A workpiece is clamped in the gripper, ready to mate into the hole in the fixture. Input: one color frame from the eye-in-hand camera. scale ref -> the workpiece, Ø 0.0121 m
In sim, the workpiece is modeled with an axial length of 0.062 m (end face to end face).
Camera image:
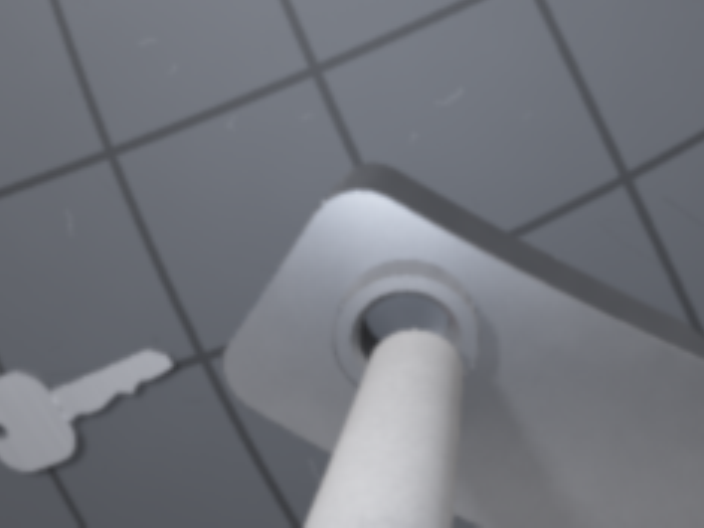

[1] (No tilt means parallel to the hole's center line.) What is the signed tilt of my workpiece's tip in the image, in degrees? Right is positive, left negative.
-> 4°
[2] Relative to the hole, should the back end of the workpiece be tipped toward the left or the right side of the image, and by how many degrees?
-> Toward the right side, 4 degrees
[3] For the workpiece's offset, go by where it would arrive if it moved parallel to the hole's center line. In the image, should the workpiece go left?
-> Yes
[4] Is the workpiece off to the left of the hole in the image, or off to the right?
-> It's off to the right.
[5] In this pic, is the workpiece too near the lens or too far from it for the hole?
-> Too far
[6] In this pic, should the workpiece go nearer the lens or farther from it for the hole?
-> Nearer
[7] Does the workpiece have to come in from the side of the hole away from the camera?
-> Yes
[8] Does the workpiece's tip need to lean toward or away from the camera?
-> It needs to lean away from the camera.
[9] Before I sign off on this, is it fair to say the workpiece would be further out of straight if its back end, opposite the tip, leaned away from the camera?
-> Yes
